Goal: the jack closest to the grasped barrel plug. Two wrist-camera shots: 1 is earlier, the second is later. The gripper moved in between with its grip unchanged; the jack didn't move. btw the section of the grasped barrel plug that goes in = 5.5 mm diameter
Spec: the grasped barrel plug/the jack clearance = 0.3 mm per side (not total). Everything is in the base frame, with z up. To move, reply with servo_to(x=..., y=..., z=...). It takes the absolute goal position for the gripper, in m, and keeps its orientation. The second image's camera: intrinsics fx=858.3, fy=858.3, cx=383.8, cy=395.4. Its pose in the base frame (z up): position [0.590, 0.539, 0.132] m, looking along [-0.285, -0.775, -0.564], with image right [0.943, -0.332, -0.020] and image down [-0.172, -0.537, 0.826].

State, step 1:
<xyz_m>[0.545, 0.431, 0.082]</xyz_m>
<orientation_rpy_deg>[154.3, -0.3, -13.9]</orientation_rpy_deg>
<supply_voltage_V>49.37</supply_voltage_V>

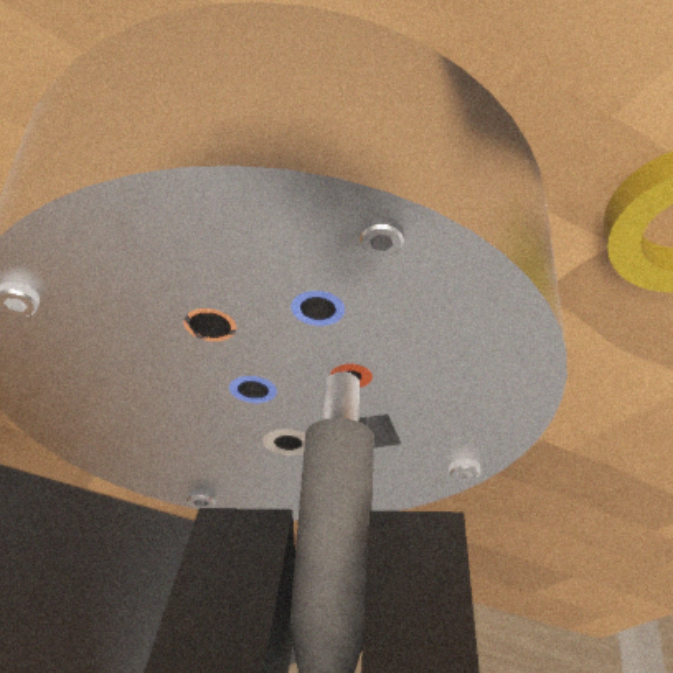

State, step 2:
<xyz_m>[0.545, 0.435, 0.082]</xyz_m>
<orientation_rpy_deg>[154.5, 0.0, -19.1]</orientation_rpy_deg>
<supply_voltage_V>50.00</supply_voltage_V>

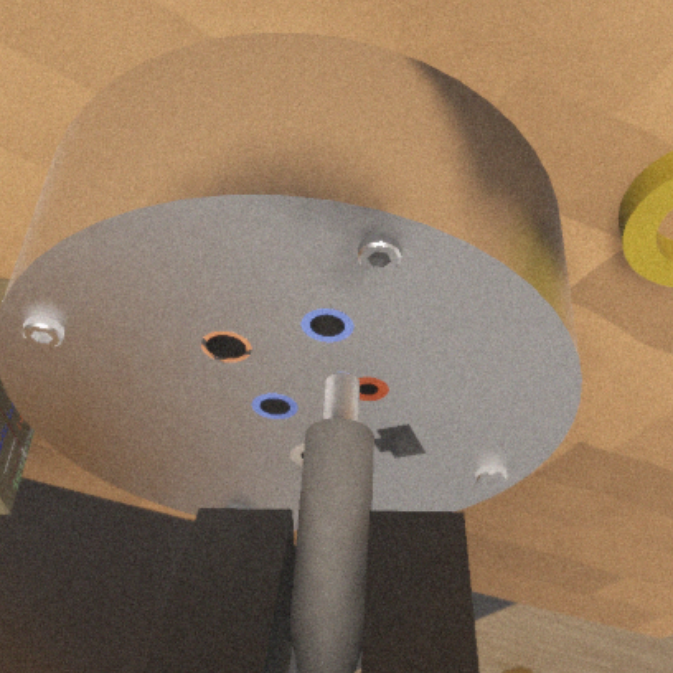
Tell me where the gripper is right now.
[0.545, 0.435, 0.082]

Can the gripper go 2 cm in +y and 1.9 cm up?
servo_to(x=0.545, y=0.455, z=0.101)
